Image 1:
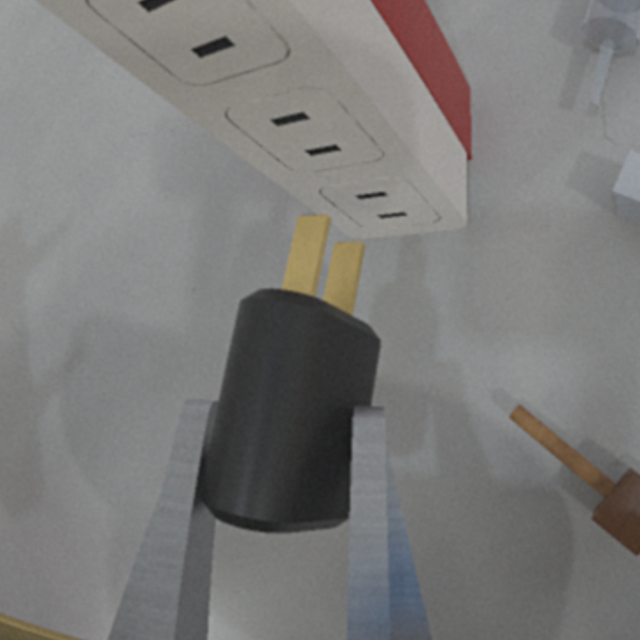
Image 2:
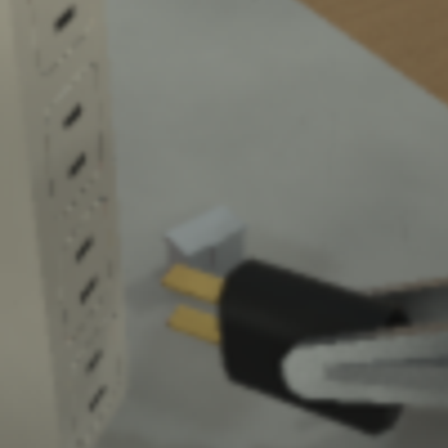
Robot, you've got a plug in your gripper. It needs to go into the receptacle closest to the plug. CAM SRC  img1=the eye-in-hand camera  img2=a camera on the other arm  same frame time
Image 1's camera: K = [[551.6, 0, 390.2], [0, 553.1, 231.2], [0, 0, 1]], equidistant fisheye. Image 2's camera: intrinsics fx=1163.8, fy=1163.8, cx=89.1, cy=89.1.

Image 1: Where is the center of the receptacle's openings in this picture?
[307, 135]
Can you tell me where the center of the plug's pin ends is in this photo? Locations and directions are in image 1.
[333, 229]
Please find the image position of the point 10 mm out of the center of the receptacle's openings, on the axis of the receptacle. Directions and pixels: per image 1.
[301, 181]
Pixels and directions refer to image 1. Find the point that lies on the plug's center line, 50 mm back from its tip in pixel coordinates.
[281, 504]
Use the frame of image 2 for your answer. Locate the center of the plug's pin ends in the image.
[170, 295]
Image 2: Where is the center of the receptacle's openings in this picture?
[86, 270]
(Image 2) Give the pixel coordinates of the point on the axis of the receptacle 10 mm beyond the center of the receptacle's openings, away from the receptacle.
[126, 282]
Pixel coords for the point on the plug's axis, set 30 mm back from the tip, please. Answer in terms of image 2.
[293, 338]
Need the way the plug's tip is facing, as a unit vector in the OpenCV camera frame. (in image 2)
[-0.84, -0.22, 0.50]
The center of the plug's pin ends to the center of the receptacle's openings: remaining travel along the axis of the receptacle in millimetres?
18.3 mm
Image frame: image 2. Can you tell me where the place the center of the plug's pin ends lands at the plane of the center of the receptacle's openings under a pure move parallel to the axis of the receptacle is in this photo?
[97, 272]
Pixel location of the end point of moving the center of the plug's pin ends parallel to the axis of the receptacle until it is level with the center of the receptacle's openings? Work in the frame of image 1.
[341, 143]
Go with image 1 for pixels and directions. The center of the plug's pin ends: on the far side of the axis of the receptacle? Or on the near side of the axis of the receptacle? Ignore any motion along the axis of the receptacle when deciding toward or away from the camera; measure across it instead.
Far side
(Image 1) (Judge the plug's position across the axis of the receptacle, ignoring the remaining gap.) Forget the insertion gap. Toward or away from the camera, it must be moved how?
Toward the camera
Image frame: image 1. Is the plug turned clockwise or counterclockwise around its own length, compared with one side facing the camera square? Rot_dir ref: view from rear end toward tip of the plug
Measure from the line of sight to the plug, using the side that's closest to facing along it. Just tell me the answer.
Counterclockwise
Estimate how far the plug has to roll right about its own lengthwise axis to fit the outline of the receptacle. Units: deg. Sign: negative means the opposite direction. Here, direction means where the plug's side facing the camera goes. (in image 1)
2.5
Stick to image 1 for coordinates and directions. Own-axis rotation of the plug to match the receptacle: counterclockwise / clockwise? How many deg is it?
Clockwise, 2.5°
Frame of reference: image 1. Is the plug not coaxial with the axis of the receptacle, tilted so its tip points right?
Yes
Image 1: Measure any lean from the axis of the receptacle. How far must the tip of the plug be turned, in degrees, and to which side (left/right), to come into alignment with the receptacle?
6.1 degrees, left
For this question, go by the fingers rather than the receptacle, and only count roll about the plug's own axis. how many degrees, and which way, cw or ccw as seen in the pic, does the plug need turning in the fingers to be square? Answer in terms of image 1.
25.8° cw
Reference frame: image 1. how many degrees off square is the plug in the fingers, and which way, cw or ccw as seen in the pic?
25.8° ccw
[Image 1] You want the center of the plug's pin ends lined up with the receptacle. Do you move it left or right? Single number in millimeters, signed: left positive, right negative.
6.9
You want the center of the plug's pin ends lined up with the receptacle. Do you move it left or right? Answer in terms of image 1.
Left
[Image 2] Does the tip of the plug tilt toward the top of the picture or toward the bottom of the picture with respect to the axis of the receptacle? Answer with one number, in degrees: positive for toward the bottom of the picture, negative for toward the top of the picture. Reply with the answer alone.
-2.1
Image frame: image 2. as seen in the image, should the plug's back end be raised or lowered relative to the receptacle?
it should be raised.
